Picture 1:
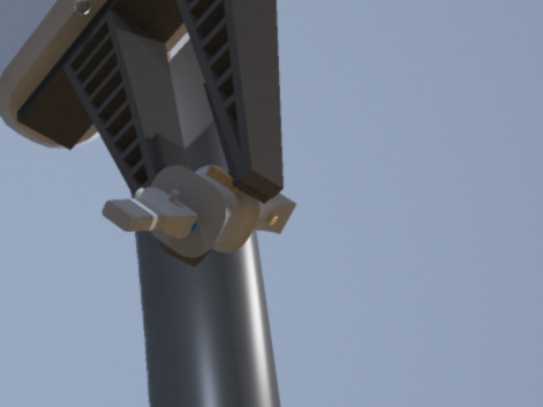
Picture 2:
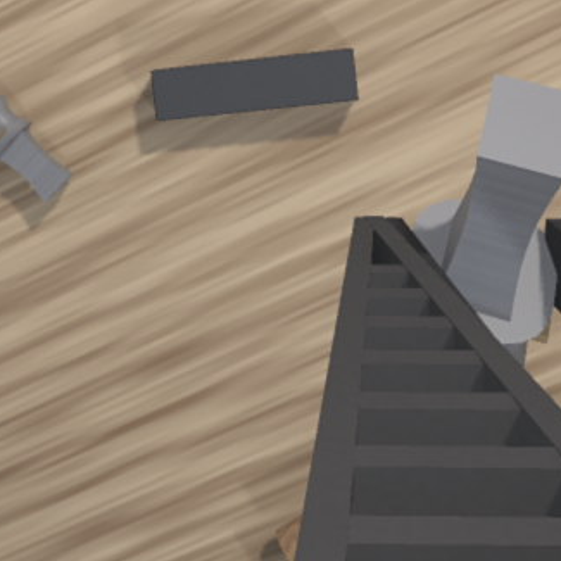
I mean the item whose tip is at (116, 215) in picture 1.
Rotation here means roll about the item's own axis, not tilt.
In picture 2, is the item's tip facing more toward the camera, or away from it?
Away

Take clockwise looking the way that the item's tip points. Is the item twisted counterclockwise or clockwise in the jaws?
Clockwise
